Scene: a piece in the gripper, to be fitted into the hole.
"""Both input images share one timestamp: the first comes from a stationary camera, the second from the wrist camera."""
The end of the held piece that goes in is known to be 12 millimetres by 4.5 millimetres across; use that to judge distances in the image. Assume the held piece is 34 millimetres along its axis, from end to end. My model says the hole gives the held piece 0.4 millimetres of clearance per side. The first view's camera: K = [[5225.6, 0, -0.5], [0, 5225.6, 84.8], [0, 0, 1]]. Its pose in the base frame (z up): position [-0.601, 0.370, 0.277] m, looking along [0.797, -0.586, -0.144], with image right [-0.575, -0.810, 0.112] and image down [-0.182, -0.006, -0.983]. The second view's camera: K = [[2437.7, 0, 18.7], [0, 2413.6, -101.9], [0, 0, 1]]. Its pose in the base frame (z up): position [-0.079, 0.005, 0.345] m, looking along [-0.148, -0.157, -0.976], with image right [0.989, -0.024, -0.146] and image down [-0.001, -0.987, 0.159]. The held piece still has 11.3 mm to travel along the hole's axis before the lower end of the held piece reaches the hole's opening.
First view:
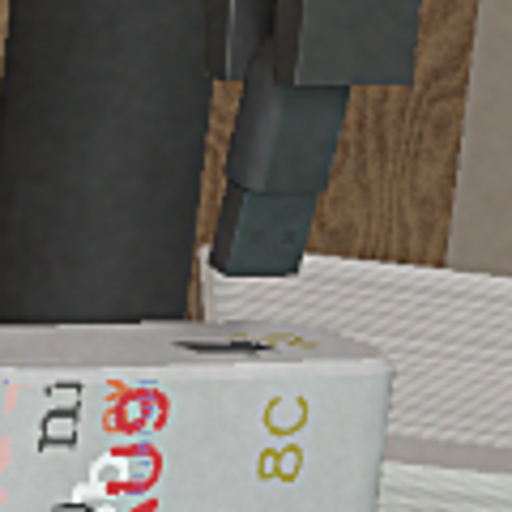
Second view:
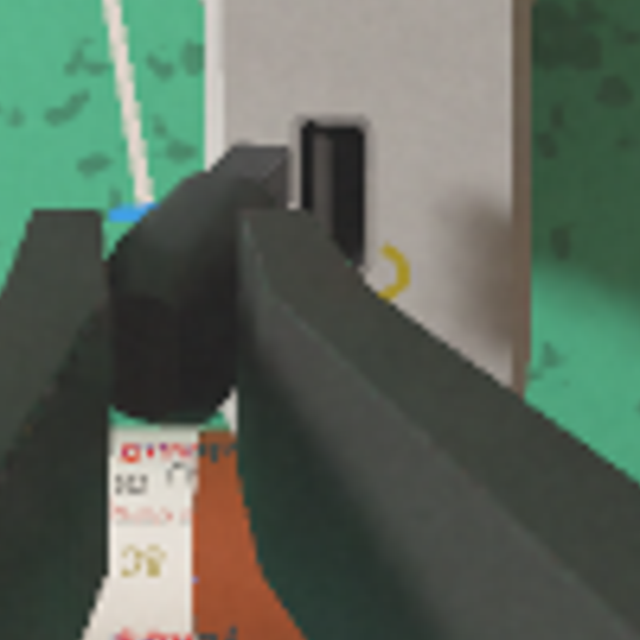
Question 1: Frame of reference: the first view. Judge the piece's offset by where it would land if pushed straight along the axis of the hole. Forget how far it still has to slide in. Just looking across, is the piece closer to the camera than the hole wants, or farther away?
closer
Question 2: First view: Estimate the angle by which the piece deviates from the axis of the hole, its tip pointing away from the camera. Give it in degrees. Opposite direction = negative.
9
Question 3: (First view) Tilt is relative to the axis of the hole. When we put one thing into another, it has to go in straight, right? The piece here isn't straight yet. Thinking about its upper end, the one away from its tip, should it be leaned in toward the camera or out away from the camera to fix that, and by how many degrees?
Out away from the camera, 9 degrees.
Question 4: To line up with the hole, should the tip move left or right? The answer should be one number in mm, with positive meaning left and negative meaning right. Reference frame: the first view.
2.2
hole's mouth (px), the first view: x=226, y=347
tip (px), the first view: x=252, y=270
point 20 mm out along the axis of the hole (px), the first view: x=244, y=196
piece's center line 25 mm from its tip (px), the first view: x=297, y=89
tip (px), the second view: x=261, y=217
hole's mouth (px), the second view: x=331, y=196
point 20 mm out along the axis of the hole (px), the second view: x=325, y=270
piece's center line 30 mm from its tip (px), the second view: x=156, y=339
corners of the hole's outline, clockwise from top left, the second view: x=299, y=121, x=363, y=122, x=363, y=270, x=300, y=269
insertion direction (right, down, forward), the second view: [0.15, -0.16, 0.98]
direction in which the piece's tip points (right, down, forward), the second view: [0.33, -0.15, 0.93]
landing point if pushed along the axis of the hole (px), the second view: x=268, y=178
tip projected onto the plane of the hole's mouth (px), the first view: x=242, y=356
